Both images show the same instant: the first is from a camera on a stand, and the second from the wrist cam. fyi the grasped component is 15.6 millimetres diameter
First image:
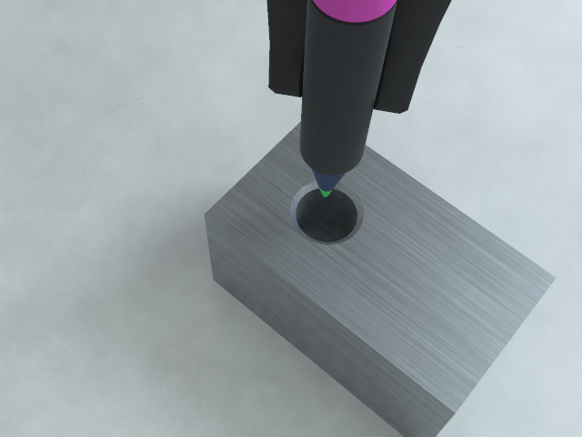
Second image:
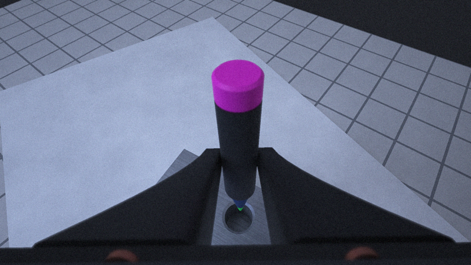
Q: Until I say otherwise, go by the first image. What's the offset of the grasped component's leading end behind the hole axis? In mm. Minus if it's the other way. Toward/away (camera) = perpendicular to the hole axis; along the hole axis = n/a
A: -0.9
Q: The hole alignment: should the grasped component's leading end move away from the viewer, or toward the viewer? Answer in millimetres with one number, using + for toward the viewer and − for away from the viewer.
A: -0.9
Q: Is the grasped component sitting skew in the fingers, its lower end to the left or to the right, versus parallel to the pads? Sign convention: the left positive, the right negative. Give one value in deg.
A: 0
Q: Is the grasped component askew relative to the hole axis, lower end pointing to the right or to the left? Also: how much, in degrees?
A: 0°
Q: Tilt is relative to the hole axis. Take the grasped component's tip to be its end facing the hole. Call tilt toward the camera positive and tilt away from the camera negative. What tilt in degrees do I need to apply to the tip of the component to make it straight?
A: +6°
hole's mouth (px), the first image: (327, 211)
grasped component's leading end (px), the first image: (325, 194)
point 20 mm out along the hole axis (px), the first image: (332, 175)
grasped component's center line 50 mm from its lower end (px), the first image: (338, 99)
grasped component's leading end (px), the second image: (240, 209)
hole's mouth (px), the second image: (238, 216)
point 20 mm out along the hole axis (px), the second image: (238, 206)
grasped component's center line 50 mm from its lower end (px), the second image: (239, 162)
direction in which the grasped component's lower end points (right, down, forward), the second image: [0.02, 0.66, 0.75]
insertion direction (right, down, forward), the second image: [0.02, 0.58, 0.81]
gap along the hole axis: 11.1 mm
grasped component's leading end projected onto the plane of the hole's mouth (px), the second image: (240, 214)
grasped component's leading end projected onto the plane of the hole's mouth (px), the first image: (322, 213)
